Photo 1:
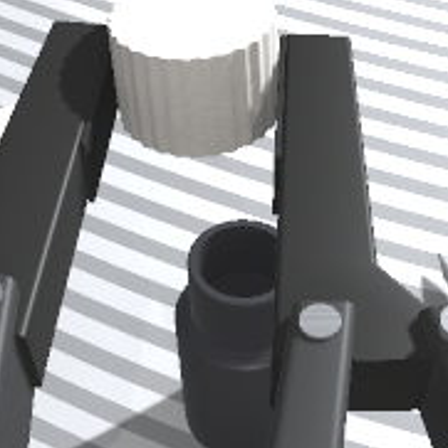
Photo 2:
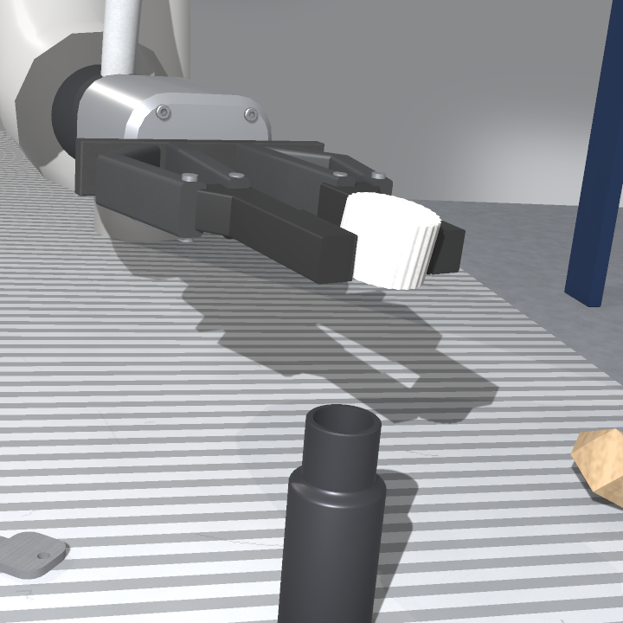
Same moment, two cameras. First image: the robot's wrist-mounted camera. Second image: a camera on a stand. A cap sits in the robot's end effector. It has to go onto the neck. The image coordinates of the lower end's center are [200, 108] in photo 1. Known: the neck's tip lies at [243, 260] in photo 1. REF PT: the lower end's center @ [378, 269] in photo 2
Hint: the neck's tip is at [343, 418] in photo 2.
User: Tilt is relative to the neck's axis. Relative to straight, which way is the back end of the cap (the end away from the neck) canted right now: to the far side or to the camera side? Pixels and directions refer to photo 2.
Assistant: Camera side
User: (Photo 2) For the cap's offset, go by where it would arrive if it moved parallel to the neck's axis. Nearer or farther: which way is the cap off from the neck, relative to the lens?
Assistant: Farther
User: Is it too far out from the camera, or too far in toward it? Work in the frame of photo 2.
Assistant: Too far out from the camera, 4 mm.
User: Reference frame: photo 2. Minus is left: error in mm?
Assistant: 5 mm
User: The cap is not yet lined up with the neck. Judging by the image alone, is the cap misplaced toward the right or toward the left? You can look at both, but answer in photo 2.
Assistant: Toward the right
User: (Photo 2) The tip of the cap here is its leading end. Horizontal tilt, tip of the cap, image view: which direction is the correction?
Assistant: Right
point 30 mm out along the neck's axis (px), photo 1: [243, 158]
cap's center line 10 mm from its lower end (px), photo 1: [195, 55]
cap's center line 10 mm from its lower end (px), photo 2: [387, 235]
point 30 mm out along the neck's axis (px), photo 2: [353, 315]
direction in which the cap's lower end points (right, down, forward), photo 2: [-0.22, 0.90, 0.39]
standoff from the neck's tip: 42 mm
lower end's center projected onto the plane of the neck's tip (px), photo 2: [363, 414]
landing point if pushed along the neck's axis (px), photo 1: [206, 260]
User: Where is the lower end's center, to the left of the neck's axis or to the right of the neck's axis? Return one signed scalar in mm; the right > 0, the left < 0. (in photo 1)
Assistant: -7
